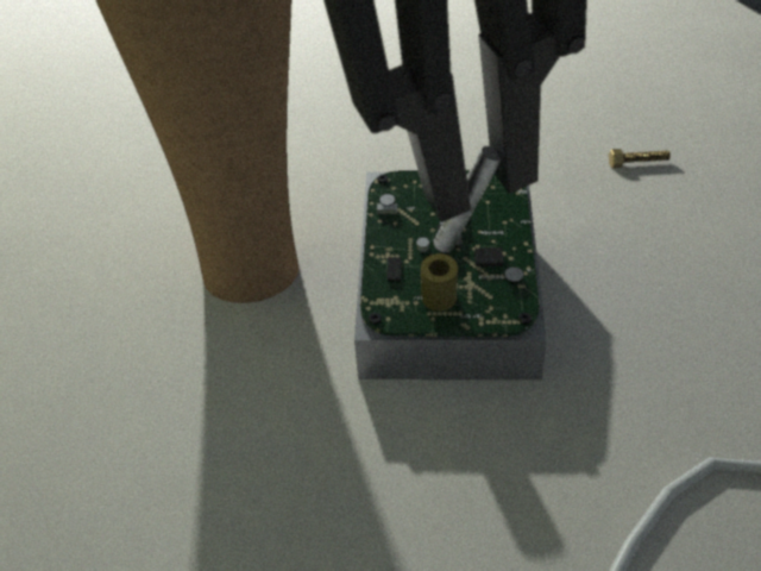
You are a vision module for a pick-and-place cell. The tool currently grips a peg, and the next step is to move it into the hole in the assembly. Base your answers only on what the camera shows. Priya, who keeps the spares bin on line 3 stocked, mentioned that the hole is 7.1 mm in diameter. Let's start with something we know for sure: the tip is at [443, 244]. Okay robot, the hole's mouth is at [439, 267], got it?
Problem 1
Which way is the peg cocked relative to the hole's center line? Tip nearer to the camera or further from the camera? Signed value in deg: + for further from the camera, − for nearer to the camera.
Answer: -4

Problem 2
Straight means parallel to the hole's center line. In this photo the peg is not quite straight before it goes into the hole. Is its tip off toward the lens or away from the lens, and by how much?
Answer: Toward the lens, 4°

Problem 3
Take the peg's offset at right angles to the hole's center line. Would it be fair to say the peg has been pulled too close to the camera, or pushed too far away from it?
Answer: pushed

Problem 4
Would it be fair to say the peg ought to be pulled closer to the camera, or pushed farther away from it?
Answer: pulled
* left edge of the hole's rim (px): [428, 267]
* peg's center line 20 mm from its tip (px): [466, 200]
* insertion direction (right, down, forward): [0.05, 0.63, 0.77]
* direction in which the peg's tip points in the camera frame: [-0.30, 0.64, 0.71]
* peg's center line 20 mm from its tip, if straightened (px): [443, 200]
